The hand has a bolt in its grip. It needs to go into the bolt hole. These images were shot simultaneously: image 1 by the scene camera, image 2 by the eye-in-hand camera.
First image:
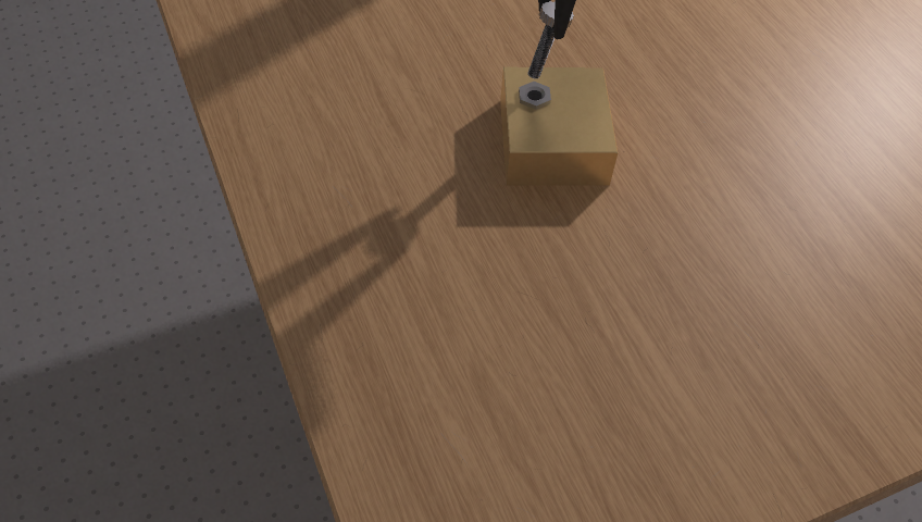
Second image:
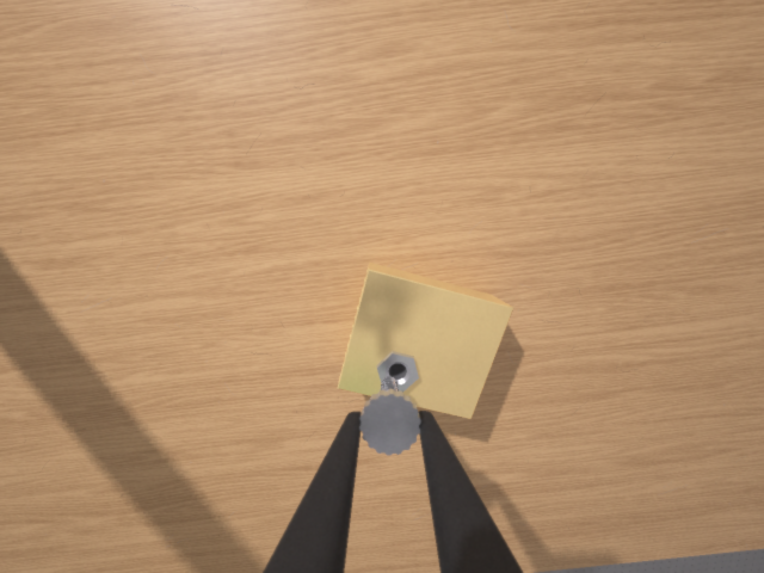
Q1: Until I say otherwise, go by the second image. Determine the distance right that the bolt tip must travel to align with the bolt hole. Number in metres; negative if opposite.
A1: 0.0059

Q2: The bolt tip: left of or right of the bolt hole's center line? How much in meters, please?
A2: 0.0059 m left

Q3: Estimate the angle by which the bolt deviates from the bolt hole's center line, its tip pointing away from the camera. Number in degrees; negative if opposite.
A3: 14

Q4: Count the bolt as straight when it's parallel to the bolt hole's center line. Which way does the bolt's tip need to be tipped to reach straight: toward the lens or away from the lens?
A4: Toward the lens, by 14°.
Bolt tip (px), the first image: x=533, y=75
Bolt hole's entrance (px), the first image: x=535, y=93
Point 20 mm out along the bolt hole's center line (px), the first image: x=537, y=73
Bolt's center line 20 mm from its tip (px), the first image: x=541, y=53
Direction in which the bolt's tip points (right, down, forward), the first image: [-0.25, 0.65, 0.72]
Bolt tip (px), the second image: x=389, y=384
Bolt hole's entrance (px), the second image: x=398, y=373
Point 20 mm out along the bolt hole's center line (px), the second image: x=400, y=390
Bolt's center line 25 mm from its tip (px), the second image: x=389, y=398
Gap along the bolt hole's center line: 0.0133 m
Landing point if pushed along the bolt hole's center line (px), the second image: x=388, y=373
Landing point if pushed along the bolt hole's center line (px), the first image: x=531, y=88
